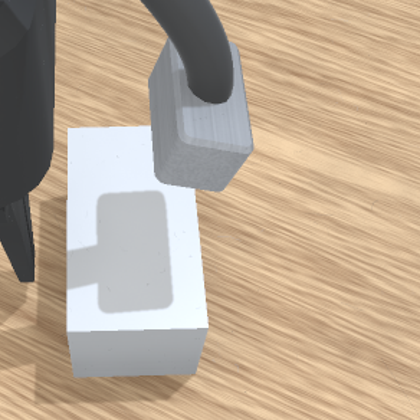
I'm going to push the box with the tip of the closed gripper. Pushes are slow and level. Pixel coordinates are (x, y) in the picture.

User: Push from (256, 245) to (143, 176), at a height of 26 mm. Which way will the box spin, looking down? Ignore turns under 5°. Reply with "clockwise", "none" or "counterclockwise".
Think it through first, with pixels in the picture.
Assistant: In the picture, it goes mostly left.
The center of mass is at (131, 250).
The push's line passes above the center of mass.
Pushing left, above the center of mass, turns it counterclockwise.
Answer: counterclockwise
